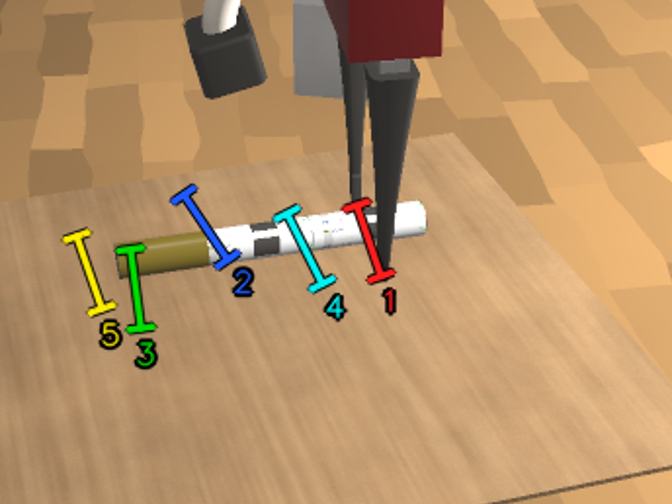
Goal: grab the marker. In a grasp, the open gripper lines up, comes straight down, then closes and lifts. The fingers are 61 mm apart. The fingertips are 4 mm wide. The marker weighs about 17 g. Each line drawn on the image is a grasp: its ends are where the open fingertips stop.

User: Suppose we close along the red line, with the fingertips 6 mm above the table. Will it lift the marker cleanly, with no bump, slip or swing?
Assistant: Yes
